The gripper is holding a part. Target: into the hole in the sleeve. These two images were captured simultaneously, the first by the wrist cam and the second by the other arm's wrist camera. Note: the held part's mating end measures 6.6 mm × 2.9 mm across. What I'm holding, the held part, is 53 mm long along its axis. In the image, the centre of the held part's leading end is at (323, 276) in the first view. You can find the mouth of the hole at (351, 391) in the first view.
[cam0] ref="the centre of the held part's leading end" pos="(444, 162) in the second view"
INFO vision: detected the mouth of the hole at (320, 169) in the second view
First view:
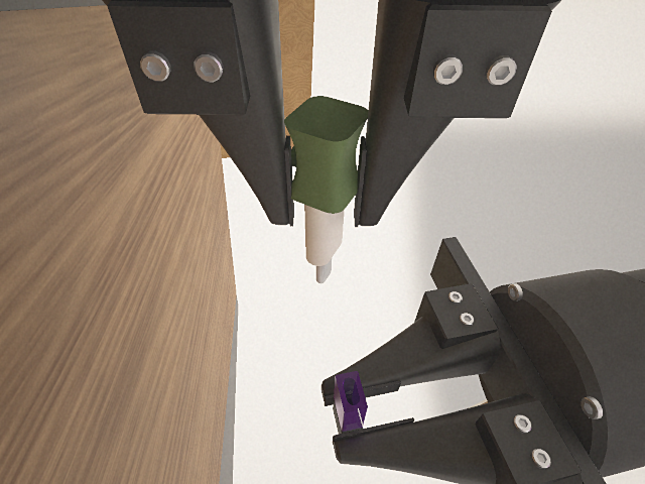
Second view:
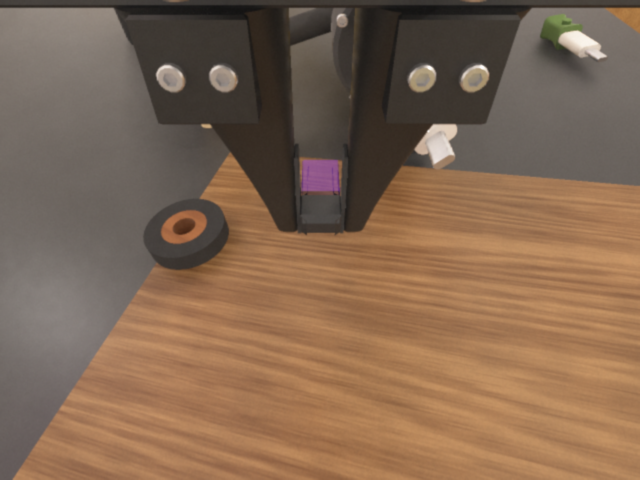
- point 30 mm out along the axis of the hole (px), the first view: (361, 329)
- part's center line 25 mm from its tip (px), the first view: (325, 216)
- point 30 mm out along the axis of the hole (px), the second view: (319, 116)
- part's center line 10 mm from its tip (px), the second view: (436, 143)
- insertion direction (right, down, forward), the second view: [0.00, 0.72, -0.70]
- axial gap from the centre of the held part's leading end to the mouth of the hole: 2.4 mm
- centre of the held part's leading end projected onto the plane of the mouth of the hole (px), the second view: (446, 167)
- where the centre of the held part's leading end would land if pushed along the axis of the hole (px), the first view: (323, 280)

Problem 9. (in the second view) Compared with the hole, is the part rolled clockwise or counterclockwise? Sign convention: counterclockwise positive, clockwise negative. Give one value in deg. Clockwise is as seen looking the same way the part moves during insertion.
-41

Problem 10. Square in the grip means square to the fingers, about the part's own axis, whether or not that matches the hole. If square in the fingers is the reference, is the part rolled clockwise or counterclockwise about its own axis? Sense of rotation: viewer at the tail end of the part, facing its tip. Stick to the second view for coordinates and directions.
clockwise

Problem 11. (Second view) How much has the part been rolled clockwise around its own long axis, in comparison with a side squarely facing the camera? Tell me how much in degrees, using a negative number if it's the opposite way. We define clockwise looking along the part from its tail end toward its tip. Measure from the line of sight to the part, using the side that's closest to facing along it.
+12

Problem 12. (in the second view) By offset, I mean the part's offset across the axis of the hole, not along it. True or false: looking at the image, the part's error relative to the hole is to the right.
True

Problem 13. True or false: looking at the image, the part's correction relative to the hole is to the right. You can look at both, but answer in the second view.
False

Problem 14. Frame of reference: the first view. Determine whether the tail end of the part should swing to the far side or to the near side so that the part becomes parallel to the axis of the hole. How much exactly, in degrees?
0°

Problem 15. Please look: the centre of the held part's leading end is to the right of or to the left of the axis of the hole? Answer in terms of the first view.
left

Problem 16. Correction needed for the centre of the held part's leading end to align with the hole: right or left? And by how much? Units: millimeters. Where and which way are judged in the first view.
right, 9.8 mm
